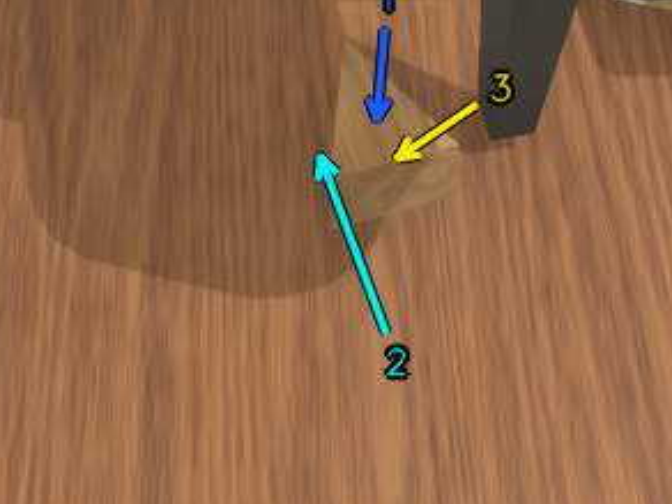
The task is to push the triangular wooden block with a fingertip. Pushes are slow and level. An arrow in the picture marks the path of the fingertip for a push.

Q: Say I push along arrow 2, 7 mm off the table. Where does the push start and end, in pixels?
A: From (385, 331) to (320, 157)

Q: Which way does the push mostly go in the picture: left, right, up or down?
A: up

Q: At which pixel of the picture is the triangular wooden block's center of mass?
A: (376, 146)

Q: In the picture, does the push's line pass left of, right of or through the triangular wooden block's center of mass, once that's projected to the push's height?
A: Left of it

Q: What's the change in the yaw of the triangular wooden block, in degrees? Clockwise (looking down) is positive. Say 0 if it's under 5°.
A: 56
